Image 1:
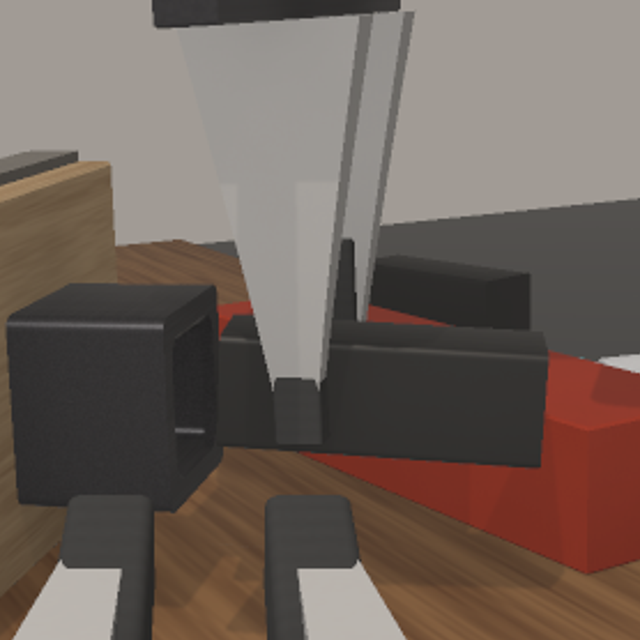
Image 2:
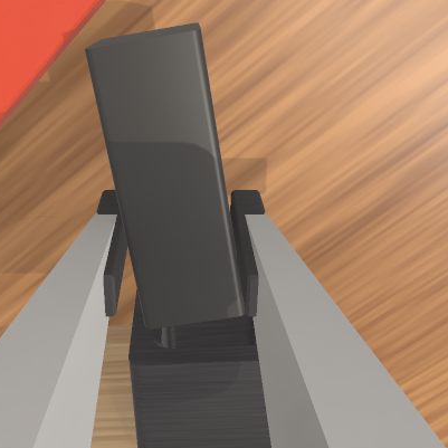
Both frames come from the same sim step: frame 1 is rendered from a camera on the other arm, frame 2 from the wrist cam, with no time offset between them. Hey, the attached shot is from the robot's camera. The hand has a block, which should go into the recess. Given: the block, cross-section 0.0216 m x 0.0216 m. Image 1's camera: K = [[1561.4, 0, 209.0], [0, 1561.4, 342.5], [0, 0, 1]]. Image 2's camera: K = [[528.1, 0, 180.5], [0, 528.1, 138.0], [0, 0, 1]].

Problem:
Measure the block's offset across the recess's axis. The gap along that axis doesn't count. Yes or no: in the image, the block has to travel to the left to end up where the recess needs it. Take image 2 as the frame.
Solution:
No

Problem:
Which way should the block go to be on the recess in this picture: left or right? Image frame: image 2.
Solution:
right

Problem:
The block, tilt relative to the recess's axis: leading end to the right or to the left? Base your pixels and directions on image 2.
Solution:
Right

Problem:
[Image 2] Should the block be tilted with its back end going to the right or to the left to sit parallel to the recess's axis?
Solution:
Right

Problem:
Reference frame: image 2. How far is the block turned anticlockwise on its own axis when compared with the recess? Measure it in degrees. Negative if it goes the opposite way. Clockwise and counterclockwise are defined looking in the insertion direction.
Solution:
0

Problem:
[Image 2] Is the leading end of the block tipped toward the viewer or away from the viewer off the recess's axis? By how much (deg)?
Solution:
Toward, 4°

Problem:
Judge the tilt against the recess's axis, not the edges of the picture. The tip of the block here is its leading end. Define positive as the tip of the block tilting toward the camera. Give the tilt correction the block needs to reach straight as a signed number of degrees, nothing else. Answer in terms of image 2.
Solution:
-4

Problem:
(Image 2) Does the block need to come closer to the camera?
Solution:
No.
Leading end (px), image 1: (225,378)
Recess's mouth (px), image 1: (195,394)
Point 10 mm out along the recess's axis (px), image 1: (246,395)
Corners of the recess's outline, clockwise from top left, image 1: (174,347), (209,321), (214,436), (180,471)
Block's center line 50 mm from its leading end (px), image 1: (490,395)
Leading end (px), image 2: (194,294)
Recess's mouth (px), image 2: (211,305)
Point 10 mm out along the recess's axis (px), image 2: (210,269)
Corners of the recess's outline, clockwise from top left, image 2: (163,278), (254,274), (269,337), (160,342)
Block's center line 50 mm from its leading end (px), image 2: (154,80)
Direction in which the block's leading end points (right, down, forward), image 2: [0.17, 0.95, 0.27]
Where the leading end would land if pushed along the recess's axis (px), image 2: (195,312)
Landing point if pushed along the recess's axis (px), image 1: (200,377)

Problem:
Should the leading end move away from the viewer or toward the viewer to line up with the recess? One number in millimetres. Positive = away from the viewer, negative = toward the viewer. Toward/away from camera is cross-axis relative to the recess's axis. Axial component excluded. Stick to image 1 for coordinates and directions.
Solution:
-3

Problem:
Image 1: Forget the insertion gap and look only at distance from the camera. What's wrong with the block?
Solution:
Too far from the camera.
